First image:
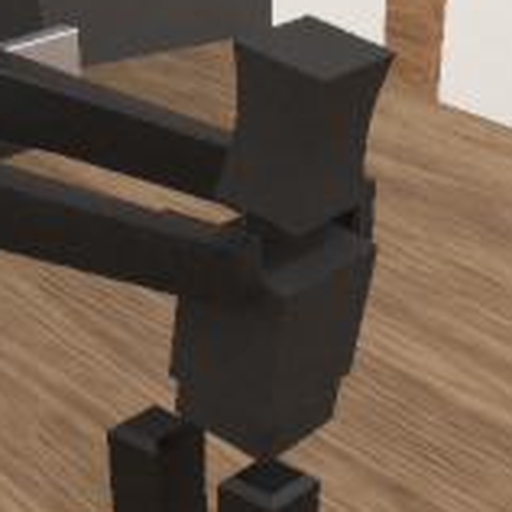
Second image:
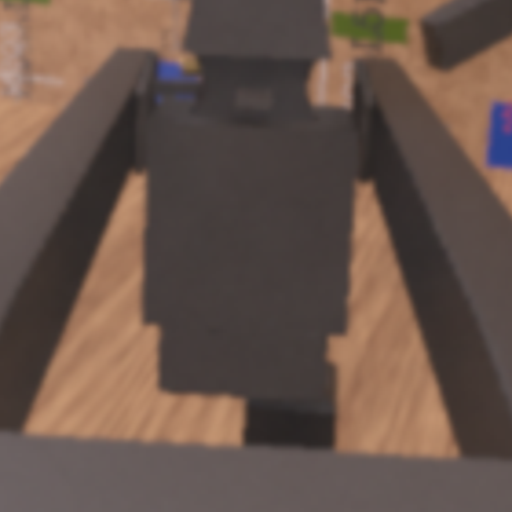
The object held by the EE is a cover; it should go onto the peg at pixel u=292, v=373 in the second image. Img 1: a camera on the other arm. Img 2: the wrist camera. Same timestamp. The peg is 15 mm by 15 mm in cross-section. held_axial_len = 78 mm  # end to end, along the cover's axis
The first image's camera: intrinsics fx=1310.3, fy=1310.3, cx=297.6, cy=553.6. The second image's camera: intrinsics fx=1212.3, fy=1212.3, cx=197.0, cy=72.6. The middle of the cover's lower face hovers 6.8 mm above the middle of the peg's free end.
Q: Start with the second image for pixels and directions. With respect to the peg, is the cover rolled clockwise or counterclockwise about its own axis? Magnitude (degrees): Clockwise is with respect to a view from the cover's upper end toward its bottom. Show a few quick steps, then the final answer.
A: Across its bottom, its midline runs from (162, 363) to (322, 372)
Matched to the peg, that would run from (162, 361) to (322, 373)
So it's rolled about 3° counterclockwise
Final answer: 3° counterclockwise

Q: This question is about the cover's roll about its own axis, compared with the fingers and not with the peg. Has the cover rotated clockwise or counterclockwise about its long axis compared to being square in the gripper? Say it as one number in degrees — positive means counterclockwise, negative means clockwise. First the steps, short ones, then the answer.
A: Across its bottom, its midline runs from (162, 363) to (322, 372)
Square in the fingers, that would run from (162, 363) to (322, 372)
So it's rolled about 0°
Final answer: 0

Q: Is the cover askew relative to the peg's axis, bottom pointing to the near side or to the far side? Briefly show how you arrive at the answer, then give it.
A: If it were straight, the cover would be seen about 59° from end-on
It's seen about 69° from end-on
Its upper end leans 69 - 59 = 10° to the far side, so its bottom points to the near side
Final answer: near side

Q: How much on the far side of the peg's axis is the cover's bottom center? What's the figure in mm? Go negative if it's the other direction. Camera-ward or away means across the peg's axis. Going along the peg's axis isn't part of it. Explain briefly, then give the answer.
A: The second image: bottom at (241, 367), peg at (292, 373)
The first image: bottom at (254, 414), peg at (268, 474)
Let g be the gap along the axis, d the offset away from the second image's camera, and s the offset to the right in the second image
s ≈ -8.1 mm
In the second image it looks 0.4 mm out along the axis: 0.86 g + 0.51 d + 0.01 s = 0.4
In the first image it looks 12.6 mm out along the axis: 0.84 g - 0.33 d - 0.42 s = 12.6
Solving: g = 6.8 mm, d = -10.5 mm
Final answer: -10.5
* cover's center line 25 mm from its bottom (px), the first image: (271, 311)
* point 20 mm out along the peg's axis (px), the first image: (269, 388)
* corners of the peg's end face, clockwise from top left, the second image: (261, 354), (326, 359), (326, 395), (257, 389)
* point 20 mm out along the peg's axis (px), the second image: (298, 263)
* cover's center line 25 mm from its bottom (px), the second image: (249, 210)
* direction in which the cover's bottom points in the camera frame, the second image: [-0.04, 0.99, 0.13]
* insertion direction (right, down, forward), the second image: [-0.03, 0.95, 0.30]
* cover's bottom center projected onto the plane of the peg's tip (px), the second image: (240, 405)
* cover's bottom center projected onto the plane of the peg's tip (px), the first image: (254, 442)

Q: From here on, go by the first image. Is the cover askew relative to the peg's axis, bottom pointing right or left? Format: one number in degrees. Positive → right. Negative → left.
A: -8

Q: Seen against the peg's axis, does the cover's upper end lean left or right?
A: right
